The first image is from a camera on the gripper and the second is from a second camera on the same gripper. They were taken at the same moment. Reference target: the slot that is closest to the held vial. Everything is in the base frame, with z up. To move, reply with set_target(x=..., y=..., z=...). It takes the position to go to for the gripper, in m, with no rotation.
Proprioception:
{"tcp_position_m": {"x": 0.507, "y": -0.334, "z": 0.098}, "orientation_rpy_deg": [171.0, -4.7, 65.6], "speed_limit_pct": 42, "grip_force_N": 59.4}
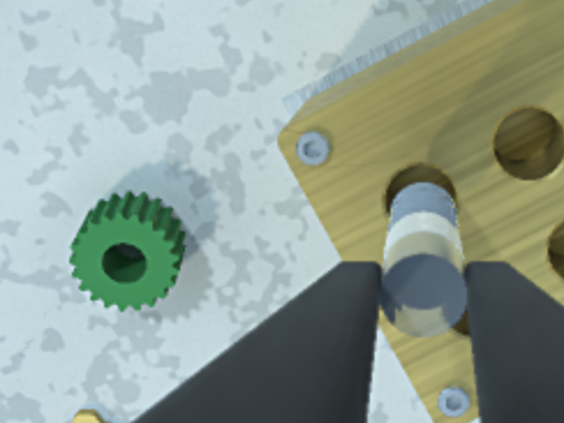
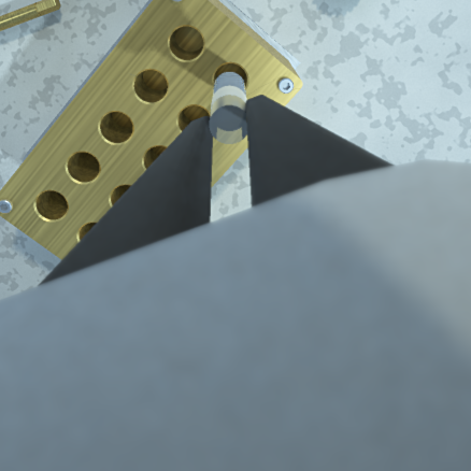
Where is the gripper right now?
{"x": 0.507, "y": -0.334, "z": 0.098}
